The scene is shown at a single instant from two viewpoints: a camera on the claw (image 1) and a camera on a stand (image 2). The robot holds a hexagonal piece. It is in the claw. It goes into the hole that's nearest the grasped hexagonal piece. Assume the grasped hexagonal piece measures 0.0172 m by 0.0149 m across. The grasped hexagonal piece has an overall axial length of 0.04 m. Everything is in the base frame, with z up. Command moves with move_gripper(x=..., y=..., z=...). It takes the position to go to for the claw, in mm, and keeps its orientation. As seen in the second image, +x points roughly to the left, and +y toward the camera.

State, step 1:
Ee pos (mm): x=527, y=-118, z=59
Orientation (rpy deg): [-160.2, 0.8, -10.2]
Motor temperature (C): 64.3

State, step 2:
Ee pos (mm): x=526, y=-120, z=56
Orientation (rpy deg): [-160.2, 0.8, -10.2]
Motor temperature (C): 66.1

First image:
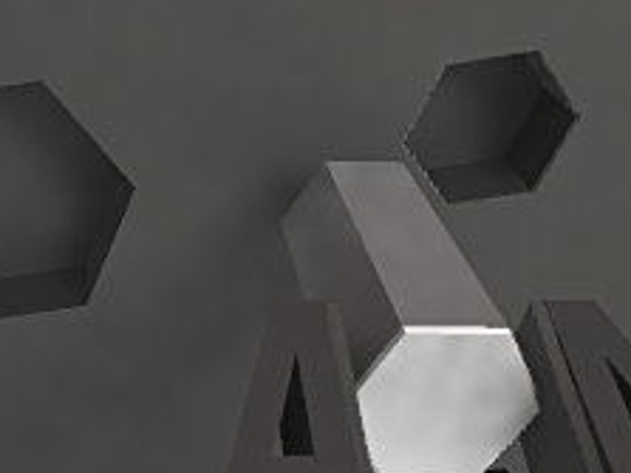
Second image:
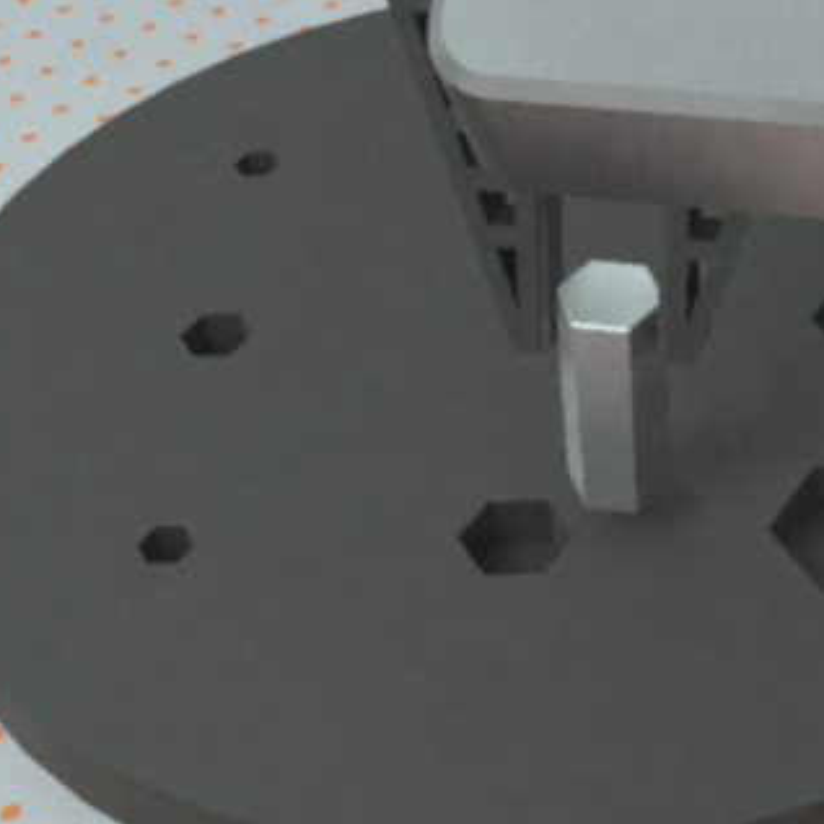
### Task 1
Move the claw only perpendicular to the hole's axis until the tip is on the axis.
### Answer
move_gripper(x=543, y=-115, z=56)
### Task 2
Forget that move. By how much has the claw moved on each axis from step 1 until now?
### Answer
x=-1, y=-2, z=-3
